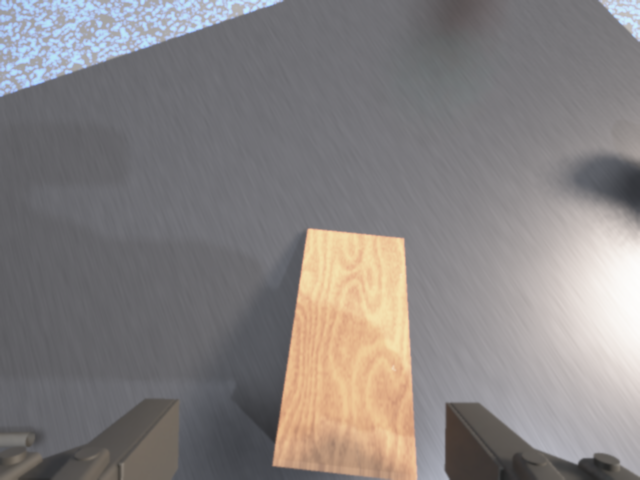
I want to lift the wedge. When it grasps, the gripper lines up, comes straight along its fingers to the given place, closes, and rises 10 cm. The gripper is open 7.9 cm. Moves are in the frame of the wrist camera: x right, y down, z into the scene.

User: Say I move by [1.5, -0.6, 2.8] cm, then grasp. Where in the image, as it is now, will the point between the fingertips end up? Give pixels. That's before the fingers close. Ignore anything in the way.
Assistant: [353, 381]

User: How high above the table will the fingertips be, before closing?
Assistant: 2.8 cm

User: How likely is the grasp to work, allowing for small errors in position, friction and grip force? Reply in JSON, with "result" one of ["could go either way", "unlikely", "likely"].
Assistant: {"result": "likely"}

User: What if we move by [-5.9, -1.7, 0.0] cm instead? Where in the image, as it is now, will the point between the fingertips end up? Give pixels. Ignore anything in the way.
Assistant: [112, 377]

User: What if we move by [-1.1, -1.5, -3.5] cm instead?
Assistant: [258, 444]

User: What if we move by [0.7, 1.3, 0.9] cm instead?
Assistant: [333, 463]

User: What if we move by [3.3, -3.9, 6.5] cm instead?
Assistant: [387, 280]
